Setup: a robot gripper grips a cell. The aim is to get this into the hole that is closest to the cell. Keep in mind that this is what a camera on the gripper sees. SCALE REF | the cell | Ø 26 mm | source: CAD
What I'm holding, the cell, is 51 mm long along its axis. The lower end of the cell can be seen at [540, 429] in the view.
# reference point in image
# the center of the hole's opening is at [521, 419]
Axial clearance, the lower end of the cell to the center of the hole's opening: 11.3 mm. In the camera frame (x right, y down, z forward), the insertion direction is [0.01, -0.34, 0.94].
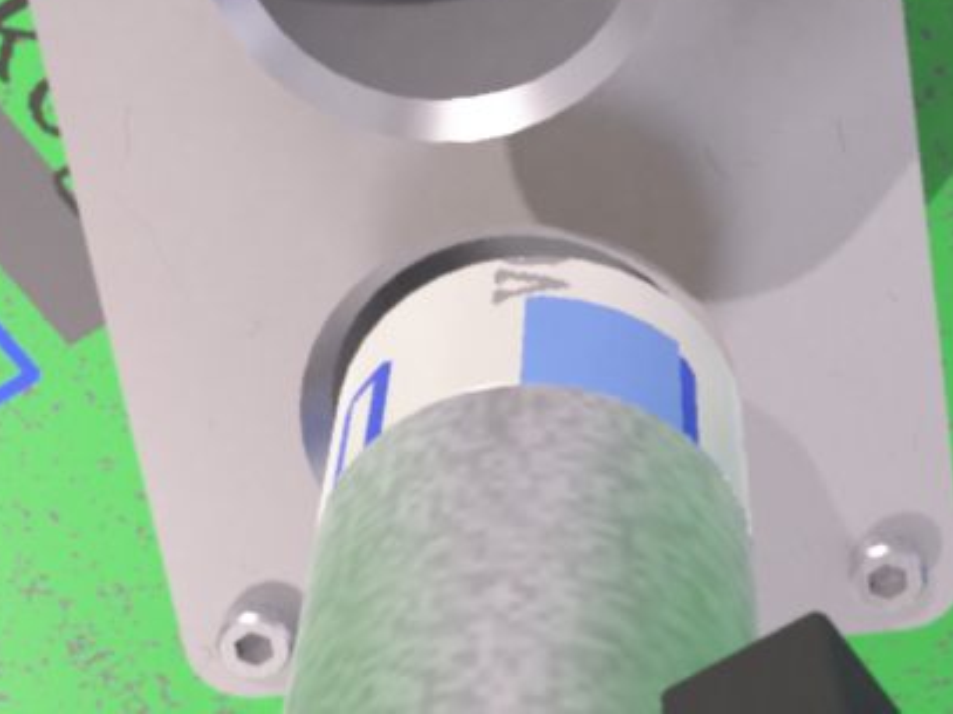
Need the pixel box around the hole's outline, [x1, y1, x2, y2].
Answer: [328, 250, 714, 580]
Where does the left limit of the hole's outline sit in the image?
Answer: [328, 404]
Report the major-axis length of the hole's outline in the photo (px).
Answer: 386
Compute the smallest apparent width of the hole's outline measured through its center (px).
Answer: 328
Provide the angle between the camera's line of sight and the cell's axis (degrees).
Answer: 34.7
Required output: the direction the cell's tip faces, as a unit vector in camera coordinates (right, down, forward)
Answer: [0.00, -0.36, 0.93]
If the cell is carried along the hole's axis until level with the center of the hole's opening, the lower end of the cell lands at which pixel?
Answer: [547, 334]
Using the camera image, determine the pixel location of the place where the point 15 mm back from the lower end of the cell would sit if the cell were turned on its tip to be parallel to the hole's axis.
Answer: [529, 576]
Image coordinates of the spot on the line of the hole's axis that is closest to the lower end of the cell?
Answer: [512, 519]
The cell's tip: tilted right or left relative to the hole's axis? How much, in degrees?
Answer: 0.9° left
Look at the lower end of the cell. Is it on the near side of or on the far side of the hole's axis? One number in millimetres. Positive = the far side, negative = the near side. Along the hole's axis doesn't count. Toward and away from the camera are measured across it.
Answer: -7
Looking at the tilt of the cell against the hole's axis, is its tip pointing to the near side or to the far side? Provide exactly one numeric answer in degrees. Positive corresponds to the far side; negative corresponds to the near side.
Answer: -0.7
